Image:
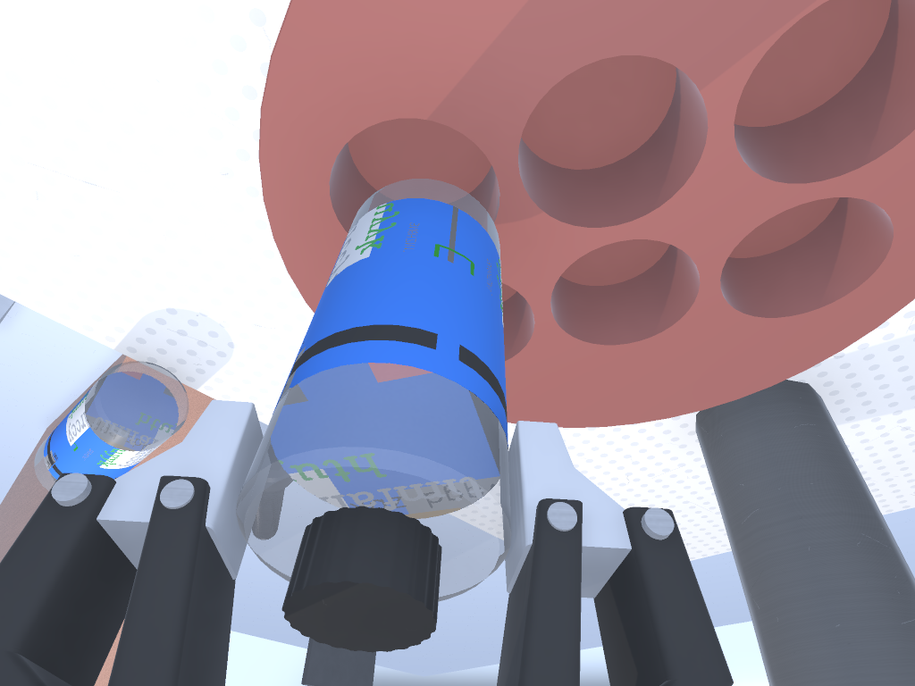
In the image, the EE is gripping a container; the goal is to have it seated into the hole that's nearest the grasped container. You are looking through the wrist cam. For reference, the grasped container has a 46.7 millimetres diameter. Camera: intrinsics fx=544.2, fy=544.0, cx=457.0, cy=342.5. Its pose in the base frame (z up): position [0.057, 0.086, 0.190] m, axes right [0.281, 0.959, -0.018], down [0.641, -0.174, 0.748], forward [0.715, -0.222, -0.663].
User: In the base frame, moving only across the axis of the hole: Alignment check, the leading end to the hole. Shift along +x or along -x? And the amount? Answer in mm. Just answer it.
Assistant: 8.0 mm -x
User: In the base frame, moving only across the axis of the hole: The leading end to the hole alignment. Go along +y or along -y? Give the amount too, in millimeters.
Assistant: 1.7 mm -y
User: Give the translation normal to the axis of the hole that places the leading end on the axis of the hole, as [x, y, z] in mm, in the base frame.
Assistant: [-8.0, -1.7, 0.0]
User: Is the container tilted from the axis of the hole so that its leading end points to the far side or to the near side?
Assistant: far side
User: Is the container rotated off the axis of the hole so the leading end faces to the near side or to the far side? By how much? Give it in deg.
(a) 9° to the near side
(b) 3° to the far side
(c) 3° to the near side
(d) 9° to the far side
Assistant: d
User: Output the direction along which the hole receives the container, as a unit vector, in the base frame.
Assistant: [0.00, 0.00, -1.00]
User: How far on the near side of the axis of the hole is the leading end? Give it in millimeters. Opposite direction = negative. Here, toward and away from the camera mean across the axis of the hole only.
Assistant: -6.6
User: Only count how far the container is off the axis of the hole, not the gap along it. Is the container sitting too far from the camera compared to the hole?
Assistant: Yes
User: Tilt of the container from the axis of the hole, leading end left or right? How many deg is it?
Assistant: 3° right
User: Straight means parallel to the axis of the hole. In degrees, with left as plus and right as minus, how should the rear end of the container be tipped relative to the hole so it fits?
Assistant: -3°
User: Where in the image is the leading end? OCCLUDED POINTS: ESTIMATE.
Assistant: [425, 247]
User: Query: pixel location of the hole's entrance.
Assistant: [415, 200]
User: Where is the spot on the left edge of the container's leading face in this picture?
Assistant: [357, 237]
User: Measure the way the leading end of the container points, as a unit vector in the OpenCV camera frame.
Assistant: [0.04, -0.63, 0.78]
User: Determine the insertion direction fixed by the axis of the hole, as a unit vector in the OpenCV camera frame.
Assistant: [0.02, -0.75, 0.66]
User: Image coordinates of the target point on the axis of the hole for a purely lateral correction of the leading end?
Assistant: [411, 228]
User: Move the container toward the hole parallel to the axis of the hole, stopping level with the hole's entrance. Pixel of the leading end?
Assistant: [427, 219]
